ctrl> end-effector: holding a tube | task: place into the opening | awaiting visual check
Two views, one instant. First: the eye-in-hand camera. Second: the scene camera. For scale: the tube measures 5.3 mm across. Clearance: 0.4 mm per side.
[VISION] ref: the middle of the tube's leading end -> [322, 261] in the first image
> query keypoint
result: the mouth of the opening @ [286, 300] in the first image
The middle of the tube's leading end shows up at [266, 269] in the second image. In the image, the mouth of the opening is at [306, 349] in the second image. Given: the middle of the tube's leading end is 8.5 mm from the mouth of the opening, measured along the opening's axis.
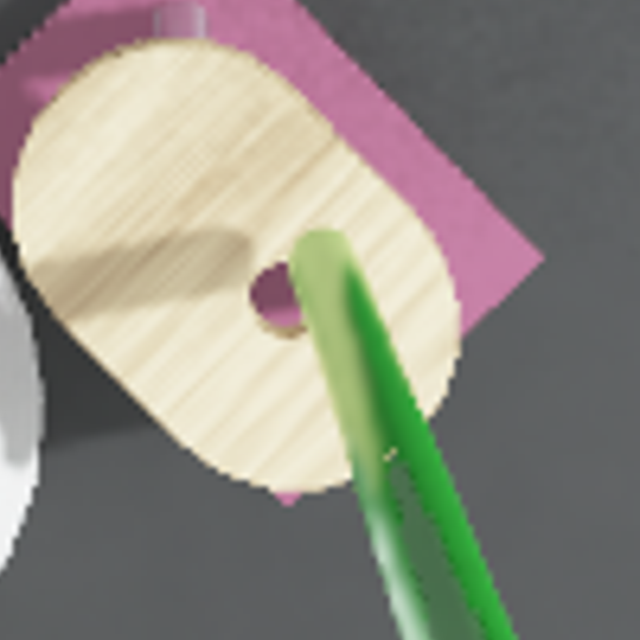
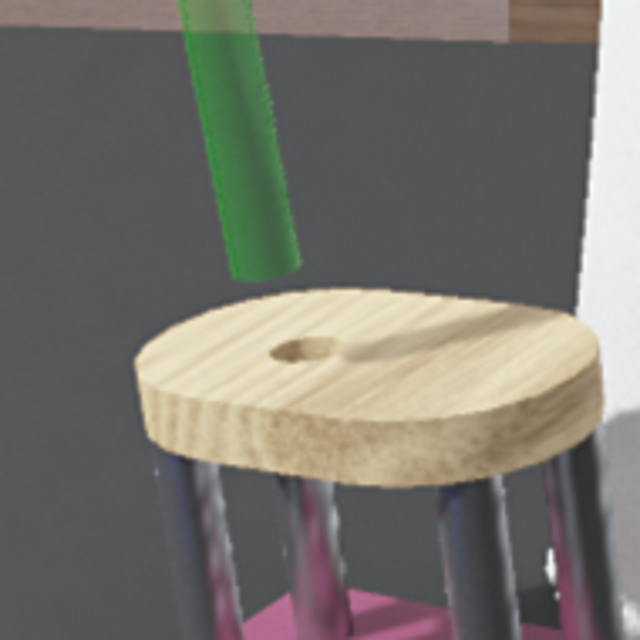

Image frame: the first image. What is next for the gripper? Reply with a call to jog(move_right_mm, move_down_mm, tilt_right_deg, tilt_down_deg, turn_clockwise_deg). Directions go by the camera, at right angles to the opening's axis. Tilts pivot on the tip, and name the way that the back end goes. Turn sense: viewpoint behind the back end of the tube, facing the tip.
jog(-2.6, 4.6, -3, 0, 0)
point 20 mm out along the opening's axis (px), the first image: [290, 356]
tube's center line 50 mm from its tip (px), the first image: [377, 414]
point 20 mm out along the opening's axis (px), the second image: [271, 102]
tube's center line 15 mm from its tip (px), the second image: [229, 78]
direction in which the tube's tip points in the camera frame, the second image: [0.20, 0.93, 0.31]
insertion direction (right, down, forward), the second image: [0.15, 0.94, 0.31]
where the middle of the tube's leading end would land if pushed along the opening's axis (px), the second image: [282, 374]
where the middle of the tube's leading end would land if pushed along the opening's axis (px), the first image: [320, 241]
